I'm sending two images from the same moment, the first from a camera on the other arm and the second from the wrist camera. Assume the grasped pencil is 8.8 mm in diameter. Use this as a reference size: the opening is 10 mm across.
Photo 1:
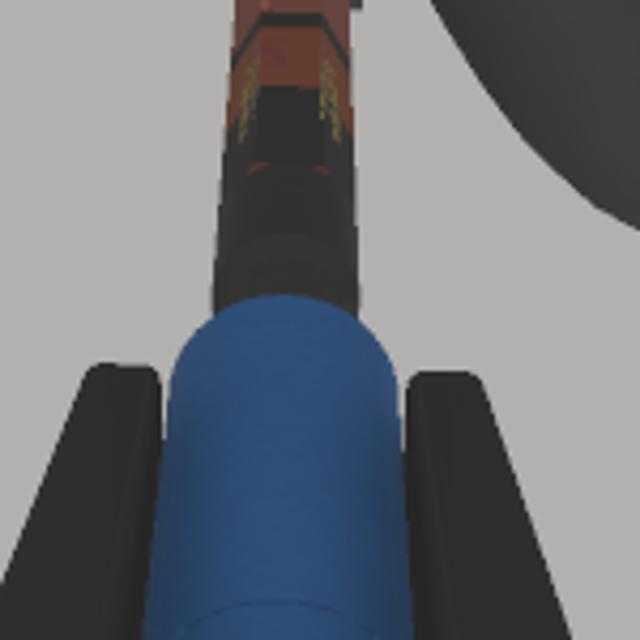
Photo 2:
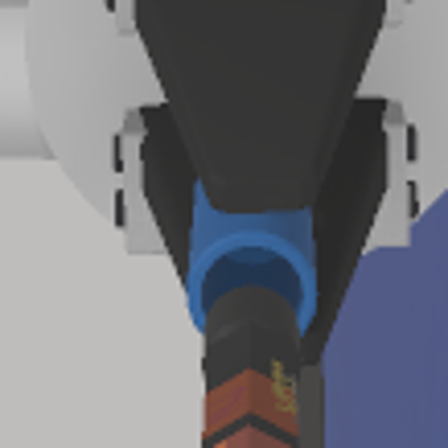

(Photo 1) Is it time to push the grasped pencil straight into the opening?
Yes. It's lined up and straight, so guide it straight in.
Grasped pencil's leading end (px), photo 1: (285, 309)
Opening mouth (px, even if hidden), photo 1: (283, 397)
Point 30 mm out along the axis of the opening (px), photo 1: (288, 180)
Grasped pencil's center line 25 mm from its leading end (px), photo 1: (289, 145)
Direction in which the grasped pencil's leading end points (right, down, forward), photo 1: [-0.01, 0.26, -0.96]
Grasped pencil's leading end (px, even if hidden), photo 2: (251, 328)
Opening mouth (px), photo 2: (251, 296)
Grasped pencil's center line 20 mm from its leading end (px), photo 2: (251, 395)
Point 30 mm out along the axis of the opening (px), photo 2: (251, 392)
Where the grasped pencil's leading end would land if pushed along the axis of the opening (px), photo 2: (251, 296)
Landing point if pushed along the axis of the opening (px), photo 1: (283, 397)
